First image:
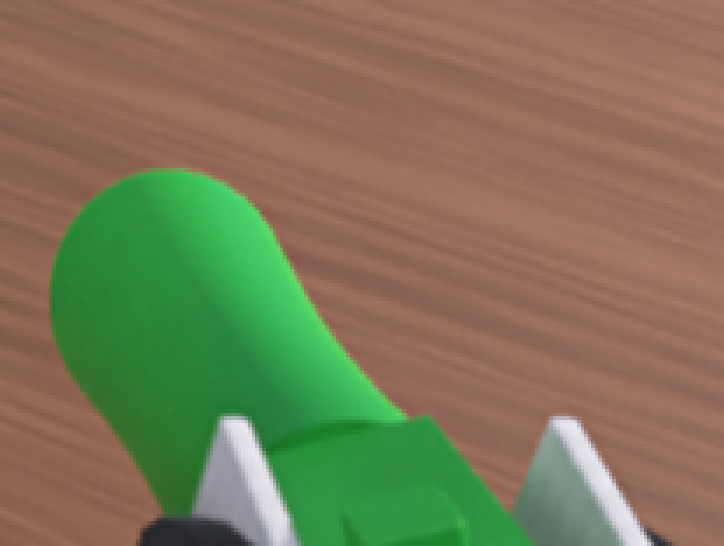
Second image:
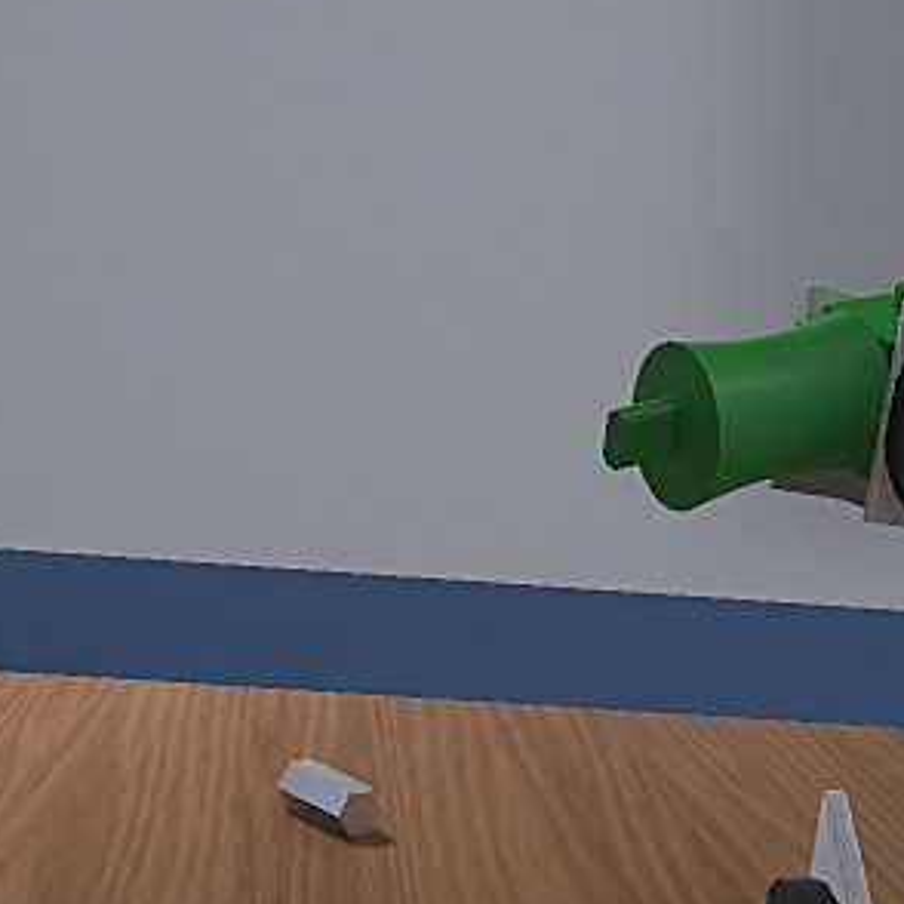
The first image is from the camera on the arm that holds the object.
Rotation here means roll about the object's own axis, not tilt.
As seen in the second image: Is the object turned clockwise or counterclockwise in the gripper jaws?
clockwise
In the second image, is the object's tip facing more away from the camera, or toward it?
toward
